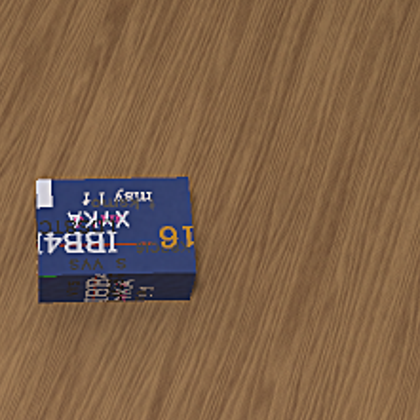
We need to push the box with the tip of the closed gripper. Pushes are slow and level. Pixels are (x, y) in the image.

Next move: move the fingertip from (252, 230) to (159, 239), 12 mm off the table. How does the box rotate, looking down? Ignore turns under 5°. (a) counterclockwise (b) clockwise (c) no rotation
c
